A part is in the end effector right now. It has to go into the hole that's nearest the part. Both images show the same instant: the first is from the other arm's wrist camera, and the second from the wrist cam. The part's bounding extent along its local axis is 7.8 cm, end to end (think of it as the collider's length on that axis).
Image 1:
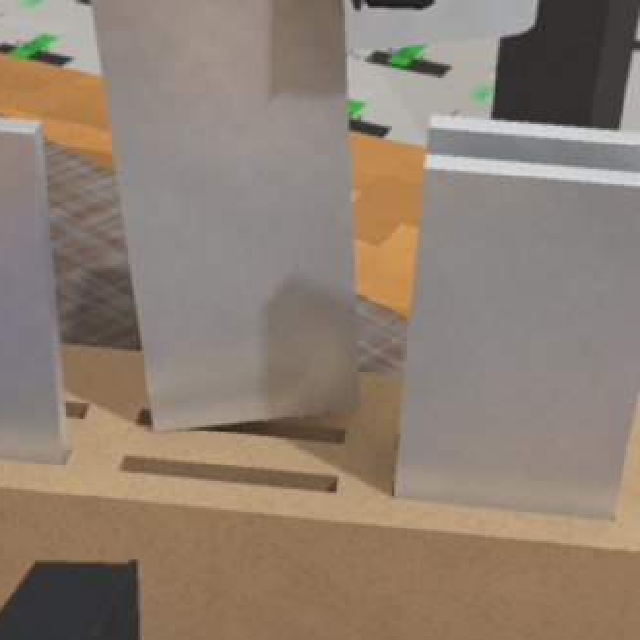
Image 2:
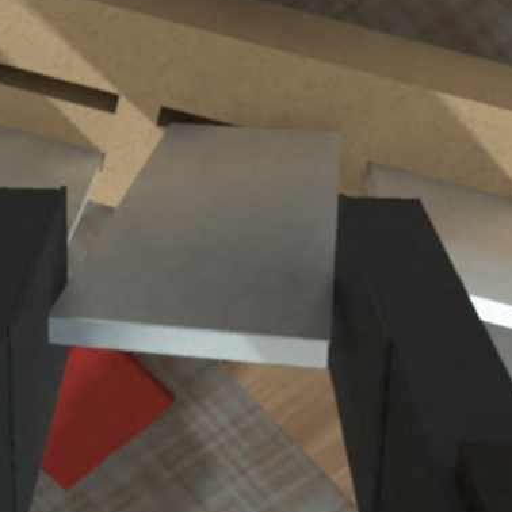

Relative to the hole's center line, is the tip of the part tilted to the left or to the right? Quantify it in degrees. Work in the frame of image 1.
right, 5°
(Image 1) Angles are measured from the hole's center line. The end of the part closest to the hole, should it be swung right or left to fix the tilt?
It should be swung left.
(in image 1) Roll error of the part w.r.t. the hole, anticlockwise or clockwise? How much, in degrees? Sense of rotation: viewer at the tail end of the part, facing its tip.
anticlockwise, 13°
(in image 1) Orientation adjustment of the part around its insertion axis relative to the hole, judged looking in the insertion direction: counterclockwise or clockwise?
clockwise
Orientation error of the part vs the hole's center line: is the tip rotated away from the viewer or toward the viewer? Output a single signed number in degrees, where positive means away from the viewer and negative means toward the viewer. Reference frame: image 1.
-1
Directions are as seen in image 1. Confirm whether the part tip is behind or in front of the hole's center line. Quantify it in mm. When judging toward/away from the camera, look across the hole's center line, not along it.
behind, 0.8 mm
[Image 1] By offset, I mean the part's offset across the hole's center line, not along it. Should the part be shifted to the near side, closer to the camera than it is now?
Yes
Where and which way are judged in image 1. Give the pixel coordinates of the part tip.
(257, 414)
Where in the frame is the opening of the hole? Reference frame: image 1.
(241, 426)
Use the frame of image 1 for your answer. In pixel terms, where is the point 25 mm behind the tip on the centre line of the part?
(242, 254)
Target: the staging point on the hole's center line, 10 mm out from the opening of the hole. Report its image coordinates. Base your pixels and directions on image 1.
(241, 366)
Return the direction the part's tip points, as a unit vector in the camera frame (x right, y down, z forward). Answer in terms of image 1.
[0.05, 0.80, 0.60]
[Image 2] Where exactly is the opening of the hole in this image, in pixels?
(241, 137)
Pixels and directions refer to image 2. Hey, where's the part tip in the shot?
(254, 136)
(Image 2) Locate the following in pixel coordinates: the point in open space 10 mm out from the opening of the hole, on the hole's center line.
(240, 155)
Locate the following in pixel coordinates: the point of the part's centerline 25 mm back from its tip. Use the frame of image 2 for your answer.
(239, 181)
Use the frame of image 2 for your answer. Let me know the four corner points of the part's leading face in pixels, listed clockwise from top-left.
(170, 122), (340, 132), (339, 150), (170, 140)
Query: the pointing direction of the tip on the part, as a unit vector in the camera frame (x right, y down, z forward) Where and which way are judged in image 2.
[0.18, -0.24, 0.95]
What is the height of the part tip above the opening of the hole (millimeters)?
1.4 mm
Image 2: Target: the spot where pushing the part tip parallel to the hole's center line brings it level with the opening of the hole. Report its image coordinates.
(254, 134)
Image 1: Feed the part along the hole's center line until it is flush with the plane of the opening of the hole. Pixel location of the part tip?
(256, 423)
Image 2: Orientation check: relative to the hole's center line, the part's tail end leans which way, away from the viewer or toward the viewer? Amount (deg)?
toward, 1°
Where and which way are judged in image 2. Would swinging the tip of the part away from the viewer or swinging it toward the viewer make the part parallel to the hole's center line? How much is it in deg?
toward, 1°
